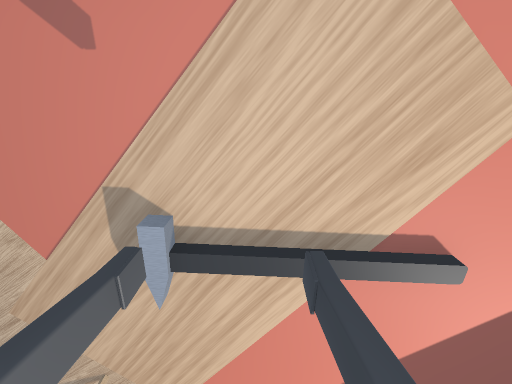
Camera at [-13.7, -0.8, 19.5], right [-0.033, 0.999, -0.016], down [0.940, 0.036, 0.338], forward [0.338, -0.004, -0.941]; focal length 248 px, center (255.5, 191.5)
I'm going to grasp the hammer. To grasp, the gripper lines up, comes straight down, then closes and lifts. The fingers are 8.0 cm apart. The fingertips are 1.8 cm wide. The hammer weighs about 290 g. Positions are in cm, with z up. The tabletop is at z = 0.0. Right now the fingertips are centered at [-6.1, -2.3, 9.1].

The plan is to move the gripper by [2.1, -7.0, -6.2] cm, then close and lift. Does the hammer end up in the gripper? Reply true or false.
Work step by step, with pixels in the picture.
Open fingertips: [92, 233] and [196, 235]
Their height above the table: 2.8 cm
Way in: clear.
Between the pads: nothing. They close 0.7 cm short of it.
Answer: false

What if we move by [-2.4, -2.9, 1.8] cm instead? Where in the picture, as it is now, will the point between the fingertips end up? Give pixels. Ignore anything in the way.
[144, 238]

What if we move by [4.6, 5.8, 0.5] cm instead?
[330, 346]

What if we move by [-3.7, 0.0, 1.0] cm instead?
[219, 203]

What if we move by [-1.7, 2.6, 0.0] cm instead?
[277, 237]

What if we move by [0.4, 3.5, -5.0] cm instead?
[283, 227]

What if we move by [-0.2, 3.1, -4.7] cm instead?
[279, 221]

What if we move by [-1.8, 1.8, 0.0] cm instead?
[261, 233]

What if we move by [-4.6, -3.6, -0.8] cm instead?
[148, 168]
